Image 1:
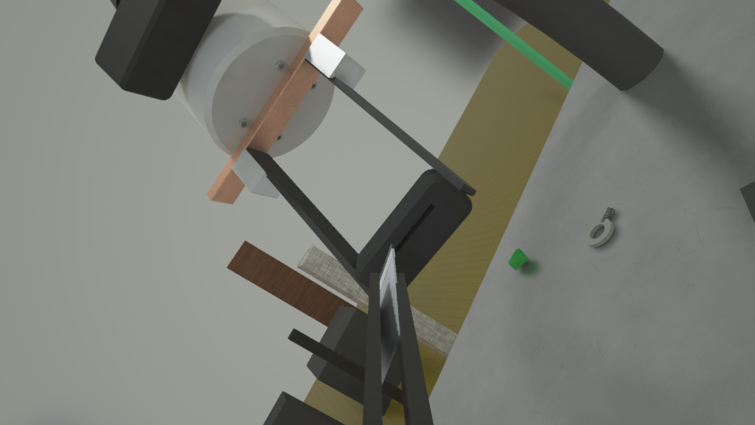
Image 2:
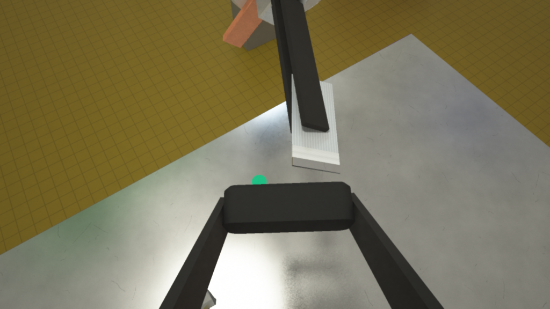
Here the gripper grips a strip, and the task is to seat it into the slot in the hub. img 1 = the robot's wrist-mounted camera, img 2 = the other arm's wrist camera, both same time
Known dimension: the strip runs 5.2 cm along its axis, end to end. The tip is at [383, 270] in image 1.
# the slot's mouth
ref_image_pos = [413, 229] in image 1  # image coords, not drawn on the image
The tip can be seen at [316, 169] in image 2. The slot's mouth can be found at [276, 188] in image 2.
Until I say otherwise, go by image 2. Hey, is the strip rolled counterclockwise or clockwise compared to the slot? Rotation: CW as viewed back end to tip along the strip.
counterclockwise
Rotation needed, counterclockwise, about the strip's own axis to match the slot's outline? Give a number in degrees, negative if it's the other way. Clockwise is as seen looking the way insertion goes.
-19
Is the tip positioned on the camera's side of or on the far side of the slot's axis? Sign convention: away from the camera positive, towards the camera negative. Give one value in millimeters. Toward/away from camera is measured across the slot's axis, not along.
-0.2
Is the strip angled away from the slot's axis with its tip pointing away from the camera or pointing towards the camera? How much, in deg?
3° towards
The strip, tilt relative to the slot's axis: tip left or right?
left
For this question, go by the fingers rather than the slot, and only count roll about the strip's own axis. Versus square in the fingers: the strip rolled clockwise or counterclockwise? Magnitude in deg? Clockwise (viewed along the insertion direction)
18° clockwise
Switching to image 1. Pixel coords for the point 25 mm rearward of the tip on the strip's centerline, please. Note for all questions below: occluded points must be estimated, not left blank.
[384, 309]
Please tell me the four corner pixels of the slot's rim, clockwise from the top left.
[431, 204], [435, 207], [396, 254], [392, 251]
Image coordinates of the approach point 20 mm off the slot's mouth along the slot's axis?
[418, 249]
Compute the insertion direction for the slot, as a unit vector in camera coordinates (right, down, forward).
[0.01, -0.28, 0.96]
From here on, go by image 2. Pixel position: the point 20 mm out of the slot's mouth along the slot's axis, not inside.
[275, 146]
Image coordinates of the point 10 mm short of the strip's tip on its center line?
[315, 149]
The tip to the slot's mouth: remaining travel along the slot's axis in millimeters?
7.5 mm
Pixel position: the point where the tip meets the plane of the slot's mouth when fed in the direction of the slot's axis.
[318, 185]
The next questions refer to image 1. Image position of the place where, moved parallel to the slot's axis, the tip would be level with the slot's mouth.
[383, 262]
